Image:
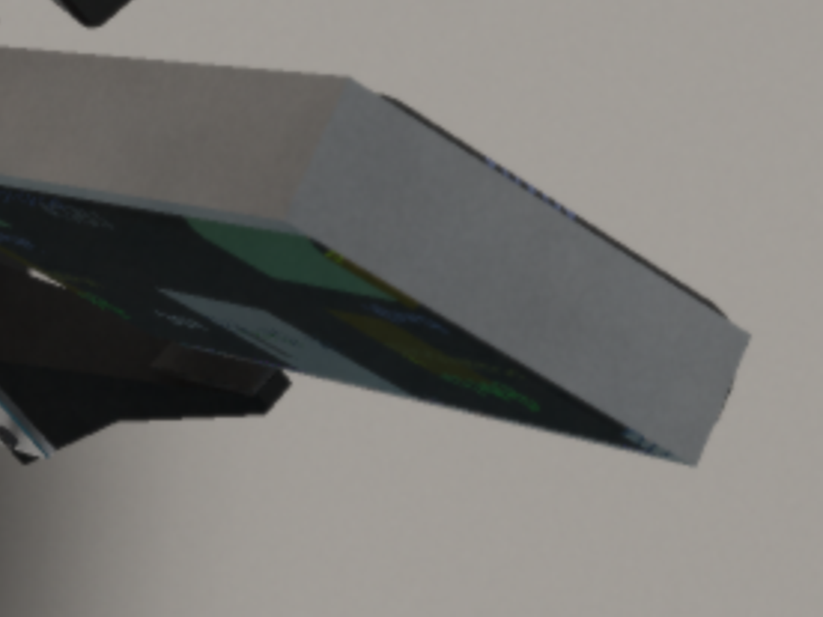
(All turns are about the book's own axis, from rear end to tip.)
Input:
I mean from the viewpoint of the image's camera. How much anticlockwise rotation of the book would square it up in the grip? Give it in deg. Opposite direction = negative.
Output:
-19
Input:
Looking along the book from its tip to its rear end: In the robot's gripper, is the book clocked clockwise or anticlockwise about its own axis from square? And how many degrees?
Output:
19° anticlockwise
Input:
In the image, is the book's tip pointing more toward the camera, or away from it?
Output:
Toward
